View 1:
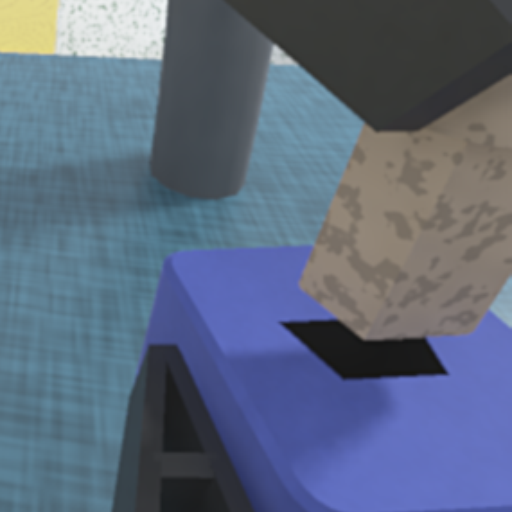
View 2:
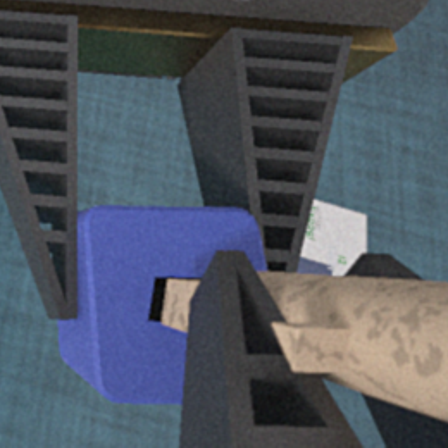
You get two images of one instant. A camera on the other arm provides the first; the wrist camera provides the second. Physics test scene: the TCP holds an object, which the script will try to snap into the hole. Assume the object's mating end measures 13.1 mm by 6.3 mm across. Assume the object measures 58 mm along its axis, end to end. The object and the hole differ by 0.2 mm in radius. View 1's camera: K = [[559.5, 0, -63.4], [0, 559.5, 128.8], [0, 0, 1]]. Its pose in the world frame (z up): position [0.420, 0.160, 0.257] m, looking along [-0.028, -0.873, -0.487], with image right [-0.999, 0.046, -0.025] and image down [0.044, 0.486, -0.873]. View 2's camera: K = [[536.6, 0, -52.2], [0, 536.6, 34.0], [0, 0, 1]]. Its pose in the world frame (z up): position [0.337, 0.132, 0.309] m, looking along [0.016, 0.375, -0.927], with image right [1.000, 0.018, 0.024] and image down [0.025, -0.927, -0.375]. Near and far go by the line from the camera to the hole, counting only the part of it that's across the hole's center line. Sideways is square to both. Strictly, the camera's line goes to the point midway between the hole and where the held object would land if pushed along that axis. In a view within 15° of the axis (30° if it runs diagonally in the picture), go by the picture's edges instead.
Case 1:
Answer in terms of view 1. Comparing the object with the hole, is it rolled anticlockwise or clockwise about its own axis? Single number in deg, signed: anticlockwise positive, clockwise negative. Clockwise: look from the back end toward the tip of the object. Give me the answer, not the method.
0
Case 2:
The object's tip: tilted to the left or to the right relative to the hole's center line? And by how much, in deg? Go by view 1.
0°
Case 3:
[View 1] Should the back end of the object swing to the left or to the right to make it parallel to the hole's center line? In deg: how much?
0°
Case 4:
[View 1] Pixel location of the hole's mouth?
(369,346)
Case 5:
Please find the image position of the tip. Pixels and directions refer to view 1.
(389,310)
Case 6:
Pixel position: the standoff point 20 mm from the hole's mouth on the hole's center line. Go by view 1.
(465,166)
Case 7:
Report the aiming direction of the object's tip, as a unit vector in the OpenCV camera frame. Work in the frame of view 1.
[0.01, 0.87, 0.49]
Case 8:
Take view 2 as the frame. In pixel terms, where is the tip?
(199,301)
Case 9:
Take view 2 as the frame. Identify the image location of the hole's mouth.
(186,299)
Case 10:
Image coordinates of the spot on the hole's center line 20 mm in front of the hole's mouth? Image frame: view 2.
(251,311)
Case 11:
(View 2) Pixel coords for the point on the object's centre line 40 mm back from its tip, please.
(404,340)
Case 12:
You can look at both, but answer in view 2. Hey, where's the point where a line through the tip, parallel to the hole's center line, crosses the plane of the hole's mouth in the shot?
(186,299)
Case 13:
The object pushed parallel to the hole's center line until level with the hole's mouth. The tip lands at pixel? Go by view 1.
(369,346)
